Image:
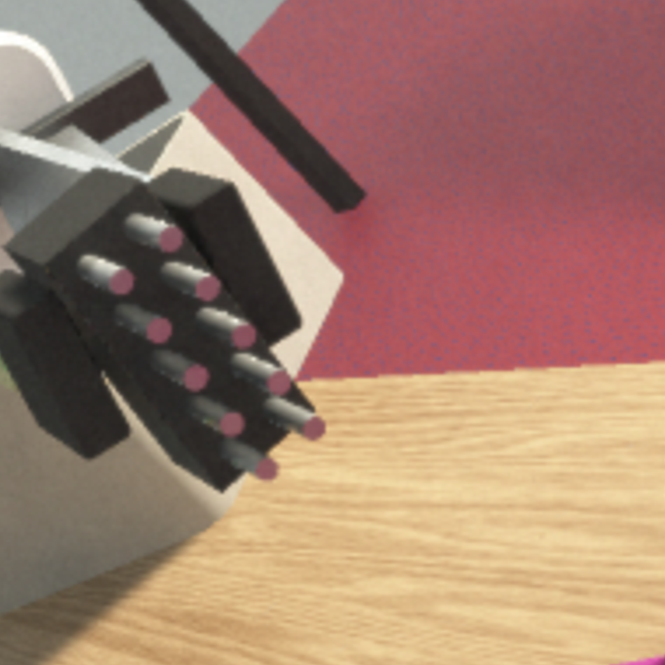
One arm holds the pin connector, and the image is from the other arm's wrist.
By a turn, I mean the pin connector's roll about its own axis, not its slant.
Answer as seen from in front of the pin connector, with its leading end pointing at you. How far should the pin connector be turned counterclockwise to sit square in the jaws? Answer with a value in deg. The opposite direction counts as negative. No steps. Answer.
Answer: -10
